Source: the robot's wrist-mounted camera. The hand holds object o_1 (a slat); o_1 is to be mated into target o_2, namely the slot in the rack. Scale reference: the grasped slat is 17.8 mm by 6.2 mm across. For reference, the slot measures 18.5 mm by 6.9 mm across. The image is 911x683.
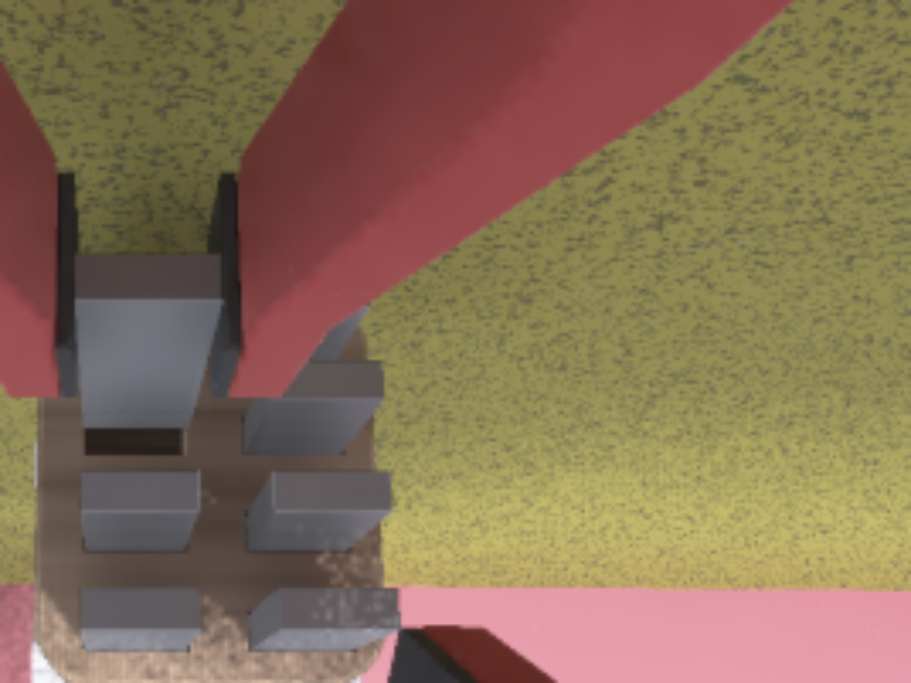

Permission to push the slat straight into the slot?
Yes. It's lined up and straight, so slide it straight in.

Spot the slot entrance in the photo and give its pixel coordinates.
(134, 436)

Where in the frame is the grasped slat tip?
(136, 409)

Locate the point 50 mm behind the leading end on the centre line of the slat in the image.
(145, 310)

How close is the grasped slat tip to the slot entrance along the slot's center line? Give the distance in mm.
Hard to tell when looking along the axis: about 0 to 23 mm. A side view would settle it.

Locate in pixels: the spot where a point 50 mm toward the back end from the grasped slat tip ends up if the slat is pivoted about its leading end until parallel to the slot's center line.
(143, 310)

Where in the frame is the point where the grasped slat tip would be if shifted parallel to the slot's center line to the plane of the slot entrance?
(134, 437)

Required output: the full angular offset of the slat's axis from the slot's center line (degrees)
0.3°
